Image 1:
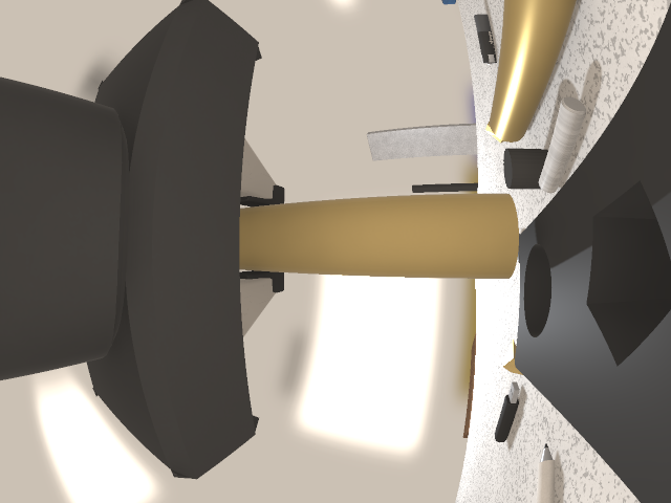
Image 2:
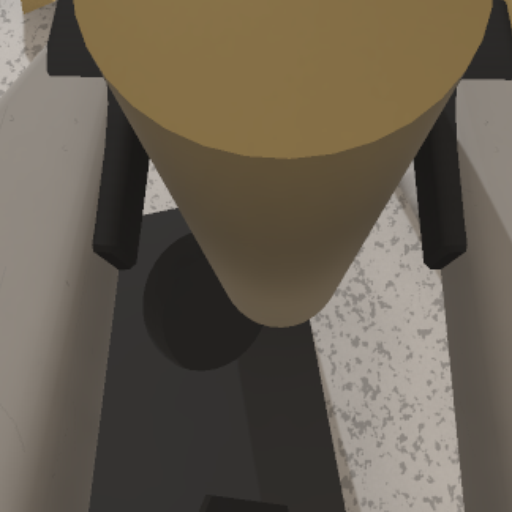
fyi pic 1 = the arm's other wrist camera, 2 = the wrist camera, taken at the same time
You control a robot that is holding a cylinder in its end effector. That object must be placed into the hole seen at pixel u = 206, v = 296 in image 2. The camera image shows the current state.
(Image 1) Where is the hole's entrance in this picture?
[535, 290]
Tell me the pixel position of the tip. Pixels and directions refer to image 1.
[507, 236]
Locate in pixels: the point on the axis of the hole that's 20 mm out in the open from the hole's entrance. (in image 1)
[477, 290]
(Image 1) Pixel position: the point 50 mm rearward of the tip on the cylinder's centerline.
[367, 236]
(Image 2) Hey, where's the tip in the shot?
[281, 256]
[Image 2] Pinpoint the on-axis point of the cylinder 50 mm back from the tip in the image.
[281, 206]
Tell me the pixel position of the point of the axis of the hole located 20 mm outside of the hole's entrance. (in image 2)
[197, 282]
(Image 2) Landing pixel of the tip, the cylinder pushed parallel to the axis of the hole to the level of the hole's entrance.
[280, 263]
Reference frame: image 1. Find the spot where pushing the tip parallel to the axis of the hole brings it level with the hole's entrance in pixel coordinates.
[531, 236]
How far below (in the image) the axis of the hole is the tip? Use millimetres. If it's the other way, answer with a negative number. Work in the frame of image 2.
-7
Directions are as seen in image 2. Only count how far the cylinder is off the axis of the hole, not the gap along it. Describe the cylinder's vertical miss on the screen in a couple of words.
Too far up
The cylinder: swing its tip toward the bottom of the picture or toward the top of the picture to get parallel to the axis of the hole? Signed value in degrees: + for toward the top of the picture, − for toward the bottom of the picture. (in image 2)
-2
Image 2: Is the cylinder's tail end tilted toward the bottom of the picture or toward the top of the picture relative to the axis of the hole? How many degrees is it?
down, 2°
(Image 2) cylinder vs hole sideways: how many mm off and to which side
17 mm, right
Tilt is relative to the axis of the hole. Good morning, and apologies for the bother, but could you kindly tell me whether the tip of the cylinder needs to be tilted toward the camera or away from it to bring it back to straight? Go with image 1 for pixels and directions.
Toward
